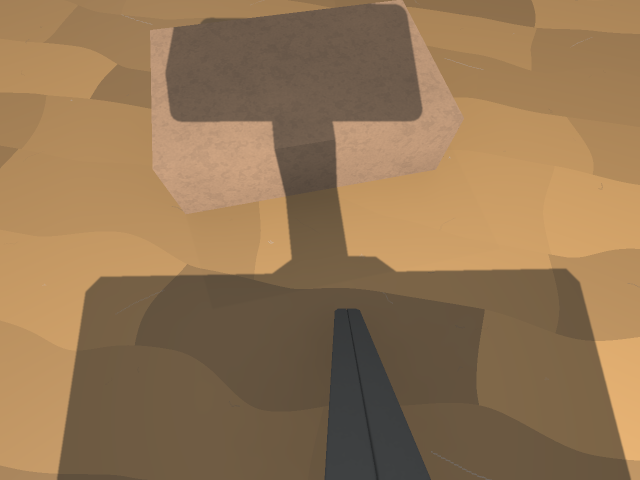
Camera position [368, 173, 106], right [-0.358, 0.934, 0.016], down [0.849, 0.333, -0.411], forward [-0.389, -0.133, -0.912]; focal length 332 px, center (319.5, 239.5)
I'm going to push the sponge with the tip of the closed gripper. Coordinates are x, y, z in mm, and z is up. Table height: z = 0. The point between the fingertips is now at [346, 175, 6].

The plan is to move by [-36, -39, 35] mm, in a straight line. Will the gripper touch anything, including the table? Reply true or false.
false

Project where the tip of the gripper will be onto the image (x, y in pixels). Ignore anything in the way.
[263, 105]
